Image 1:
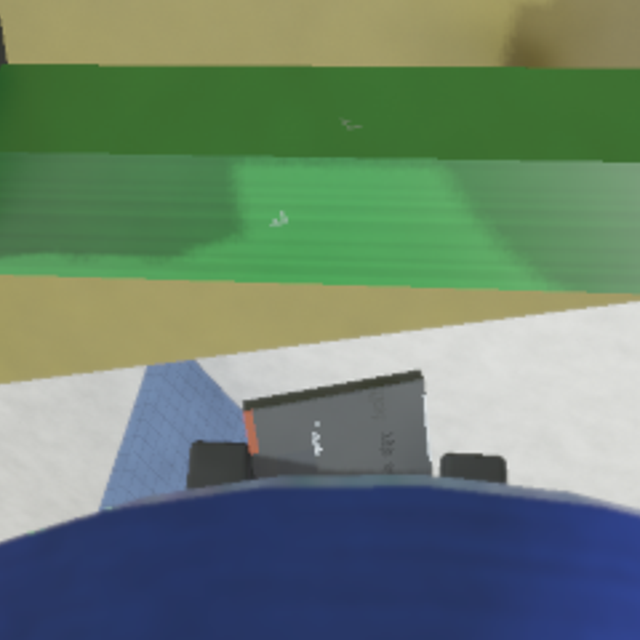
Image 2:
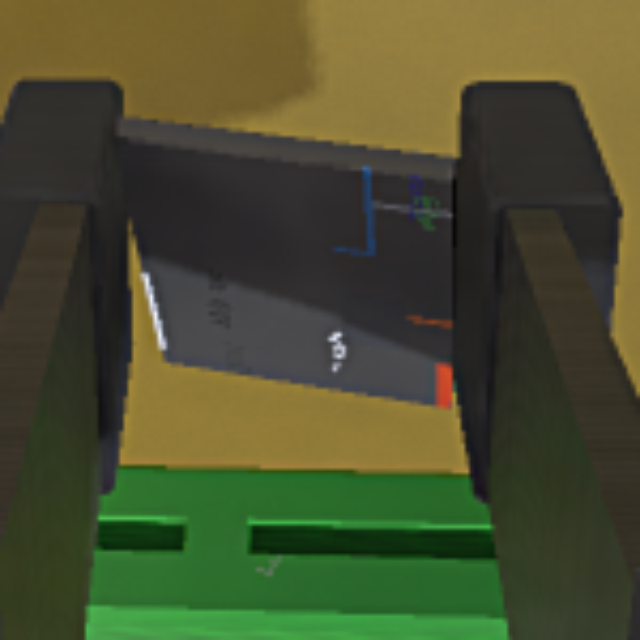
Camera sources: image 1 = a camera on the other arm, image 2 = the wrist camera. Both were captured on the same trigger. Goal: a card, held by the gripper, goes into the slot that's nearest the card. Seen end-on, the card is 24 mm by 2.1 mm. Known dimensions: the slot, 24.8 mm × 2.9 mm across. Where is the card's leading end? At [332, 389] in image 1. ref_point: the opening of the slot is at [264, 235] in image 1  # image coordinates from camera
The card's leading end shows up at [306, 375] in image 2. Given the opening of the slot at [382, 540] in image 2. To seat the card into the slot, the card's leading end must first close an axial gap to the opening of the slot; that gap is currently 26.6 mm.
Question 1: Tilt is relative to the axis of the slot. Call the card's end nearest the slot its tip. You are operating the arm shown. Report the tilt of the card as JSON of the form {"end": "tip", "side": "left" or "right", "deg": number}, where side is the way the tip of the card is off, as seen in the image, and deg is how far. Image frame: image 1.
{"end": "tip", "side": "left", "deg": 4}
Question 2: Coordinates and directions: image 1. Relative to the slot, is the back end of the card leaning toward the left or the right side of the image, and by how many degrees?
Toward the right side, 4 degrees
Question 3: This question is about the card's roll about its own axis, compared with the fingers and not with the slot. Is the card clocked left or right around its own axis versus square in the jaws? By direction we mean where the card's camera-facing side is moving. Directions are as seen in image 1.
Right
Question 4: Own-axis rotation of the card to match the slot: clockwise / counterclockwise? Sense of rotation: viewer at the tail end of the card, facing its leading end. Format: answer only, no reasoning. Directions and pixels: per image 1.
Counterclockwise
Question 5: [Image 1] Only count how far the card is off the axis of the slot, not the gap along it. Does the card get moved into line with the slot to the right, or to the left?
left
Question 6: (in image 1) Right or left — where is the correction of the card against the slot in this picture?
Left
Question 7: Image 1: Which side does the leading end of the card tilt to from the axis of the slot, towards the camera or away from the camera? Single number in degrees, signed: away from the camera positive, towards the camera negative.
+5
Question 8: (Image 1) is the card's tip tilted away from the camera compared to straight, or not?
yes
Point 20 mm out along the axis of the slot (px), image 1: [273, 352]
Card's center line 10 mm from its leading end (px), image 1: [340, 446]
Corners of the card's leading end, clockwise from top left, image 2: [170, 341], [454, 386], [451, 410], [164, 363]
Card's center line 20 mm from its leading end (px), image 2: [290, 242]
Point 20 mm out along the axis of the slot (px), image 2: [393, 422]
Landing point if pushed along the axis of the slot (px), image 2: [302, 536]
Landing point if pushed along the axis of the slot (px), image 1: [327, 236]
